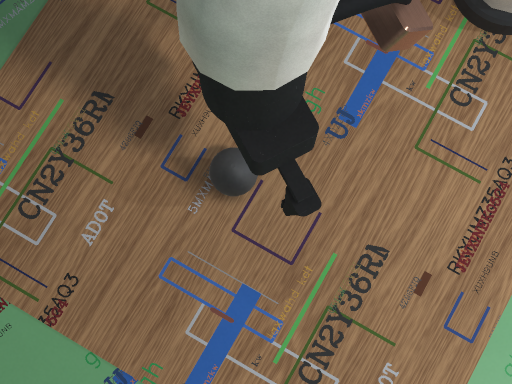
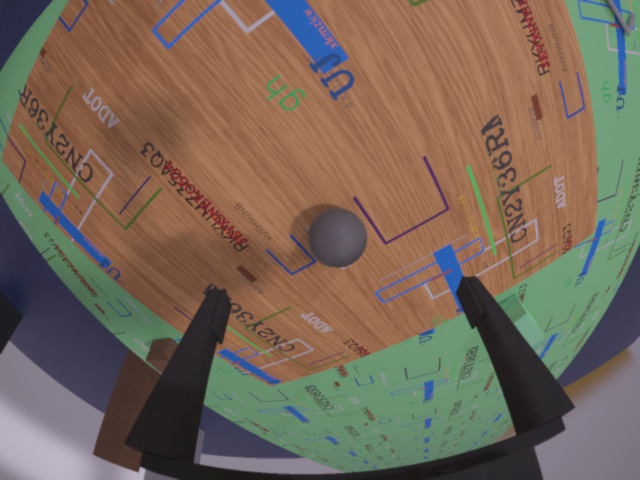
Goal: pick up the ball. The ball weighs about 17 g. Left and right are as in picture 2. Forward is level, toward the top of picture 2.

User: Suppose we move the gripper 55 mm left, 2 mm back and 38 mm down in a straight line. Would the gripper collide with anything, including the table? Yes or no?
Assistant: No
